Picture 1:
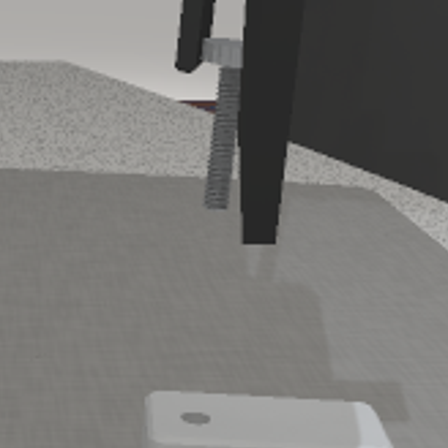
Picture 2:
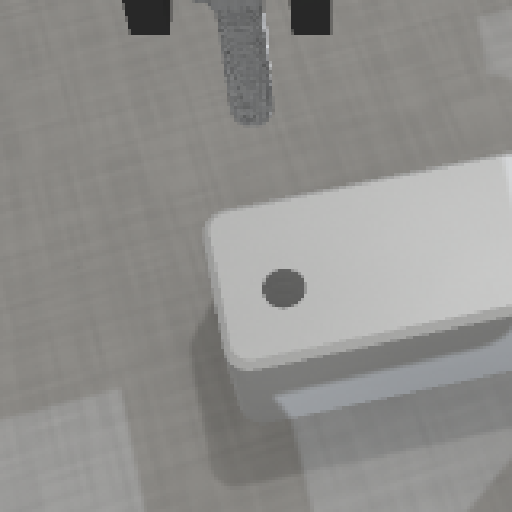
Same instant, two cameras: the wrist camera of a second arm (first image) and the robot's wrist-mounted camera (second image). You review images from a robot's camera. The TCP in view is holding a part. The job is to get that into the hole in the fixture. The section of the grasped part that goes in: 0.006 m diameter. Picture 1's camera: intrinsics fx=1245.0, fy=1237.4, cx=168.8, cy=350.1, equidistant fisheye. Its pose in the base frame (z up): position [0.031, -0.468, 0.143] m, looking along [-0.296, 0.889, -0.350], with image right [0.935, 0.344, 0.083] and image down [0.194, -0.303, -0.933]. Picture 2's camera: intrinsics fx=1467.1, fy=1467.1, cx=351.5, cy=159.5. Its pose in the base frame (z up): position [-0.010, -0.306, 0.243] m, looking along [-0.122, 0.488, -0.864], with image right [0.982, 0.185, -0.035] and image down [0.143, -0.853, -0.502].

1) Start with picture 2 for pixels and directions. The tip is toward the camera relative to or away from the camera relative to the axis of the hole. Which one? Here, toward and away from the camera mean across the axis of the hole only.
away
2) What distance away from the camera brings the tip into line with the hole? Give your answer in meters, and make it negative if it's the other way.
-0.0028
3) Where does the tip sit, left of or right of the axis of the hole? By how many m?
left, 0.0001 m
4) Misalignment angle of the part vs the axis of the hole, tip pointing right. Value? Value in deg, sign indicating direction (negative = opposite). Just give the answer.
-1.5
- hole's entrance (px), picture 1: (195, 418)
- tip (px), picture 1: (215, 208)
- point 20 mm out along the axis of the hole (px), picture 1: (203, 339)
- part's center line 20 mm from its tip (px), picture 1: (226, 122)
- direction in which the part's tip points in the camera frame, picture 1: [-0.11, 0.92, 0.38]
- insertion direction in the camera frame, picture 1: [-0.08, 0.93, 0.35]
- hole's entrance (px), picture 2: (284, 288)
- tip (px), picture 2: (252, 109)
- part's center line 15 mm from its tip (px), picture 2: (244, 48)
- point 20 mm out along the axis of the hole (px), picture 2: (274, 231)
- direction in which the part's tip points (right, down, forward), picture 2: [0.00, 0.48, 0.88]
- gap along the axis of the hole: 0.0506 m
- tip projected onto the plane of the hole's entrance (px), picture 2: (281, 273)
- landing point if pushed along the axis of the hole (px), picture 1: (194, 413)
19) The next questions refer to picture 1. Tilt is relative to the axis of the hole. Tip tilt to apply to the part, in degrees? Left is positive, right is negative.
-1.6°
